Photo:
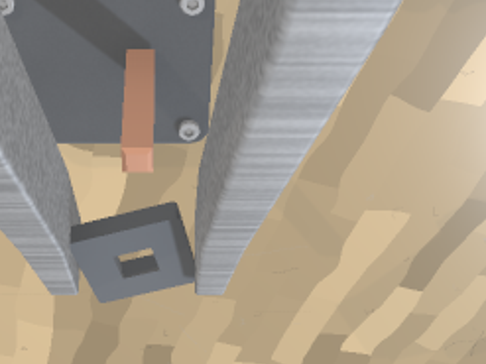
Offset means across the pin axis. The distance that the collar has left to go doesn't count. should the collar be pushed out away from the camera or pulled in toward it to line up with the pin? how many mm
pushed out away from the camera, 2.5 mm

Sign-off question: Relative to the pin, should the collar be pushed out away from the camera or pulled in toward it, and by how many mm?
Out away from the camera, 2.5 mm

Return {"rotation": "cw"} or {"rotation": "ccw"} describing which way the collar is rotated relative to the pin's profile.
{"rotation": "ccw"}

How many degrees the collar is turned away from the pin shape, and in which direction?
12° counterclockwise

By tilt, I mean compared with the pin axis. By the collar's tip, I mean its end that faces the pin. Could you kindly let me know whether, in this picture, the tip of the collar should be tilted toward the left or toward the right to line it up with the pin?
The tip should be tilted toward the right.

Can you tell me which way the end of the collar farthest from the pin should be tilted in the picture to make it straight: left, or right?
Left

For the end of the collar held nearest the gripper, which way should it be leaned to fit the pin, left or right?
left

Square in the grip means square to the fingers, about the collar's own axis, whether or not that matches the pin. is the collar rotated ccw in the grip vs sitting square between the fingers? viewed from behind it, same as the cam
yes

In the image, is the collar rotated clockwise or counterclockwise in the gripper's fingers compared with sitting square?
counterclockwise

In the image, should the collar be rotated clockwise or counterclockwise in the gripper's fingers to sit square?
clockwise

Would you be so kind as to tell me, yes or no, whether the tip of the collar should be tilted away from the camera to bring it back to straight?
Yes
